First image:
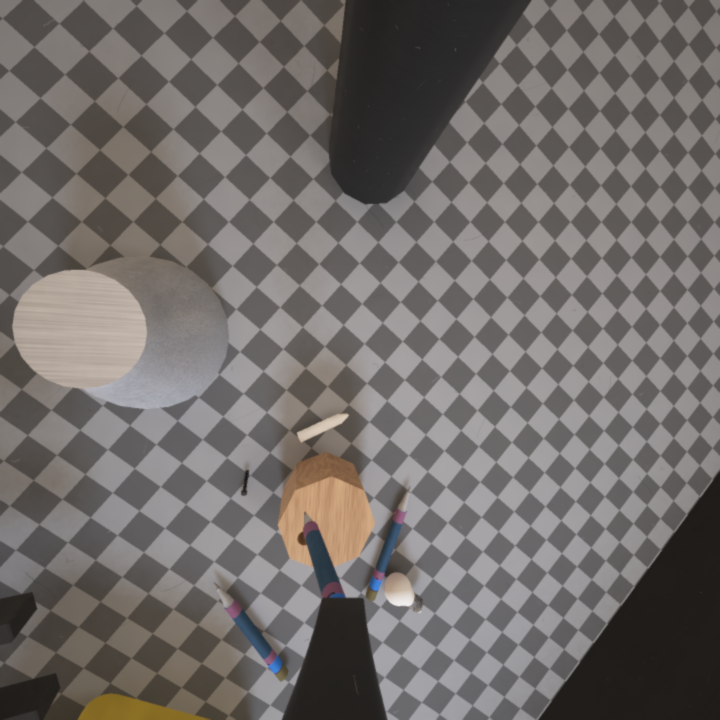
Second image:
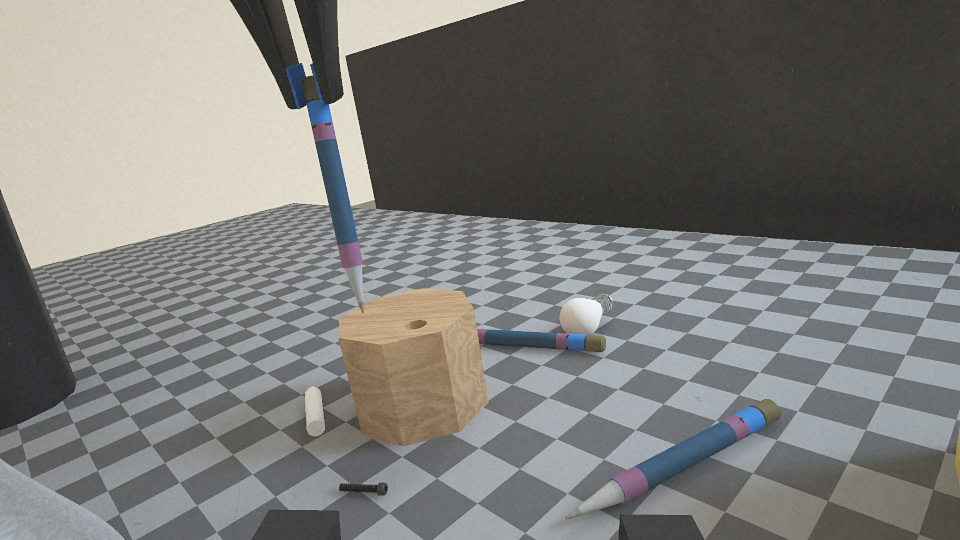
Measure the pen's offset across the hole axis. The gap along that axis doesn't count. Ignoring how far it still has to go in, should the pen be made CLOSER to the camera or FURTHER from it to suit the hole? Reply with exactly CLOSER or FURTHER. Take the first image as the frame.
FURTHER
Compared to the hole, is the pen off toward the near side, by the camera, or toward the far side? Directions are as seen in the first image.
Toward the near side, 22.3 mm.
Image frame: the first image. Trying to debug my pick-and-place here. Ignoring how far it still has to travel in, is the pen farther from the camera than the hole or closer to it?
Closer
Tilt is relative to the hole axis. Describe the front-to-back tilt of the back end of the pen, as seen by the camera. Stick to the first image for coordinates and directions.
Leaning toward the camera
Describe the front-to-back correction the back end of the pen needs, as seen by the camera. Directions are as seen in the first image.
Leaning away from the camera
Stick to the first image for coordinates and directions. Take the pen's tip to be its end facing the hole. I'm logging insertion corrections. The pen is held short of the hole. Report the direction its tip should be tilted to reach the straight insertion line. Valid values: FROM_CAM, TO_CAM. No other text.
TO_CAM
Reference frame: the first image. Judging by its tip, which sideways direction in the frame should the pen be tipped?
Right
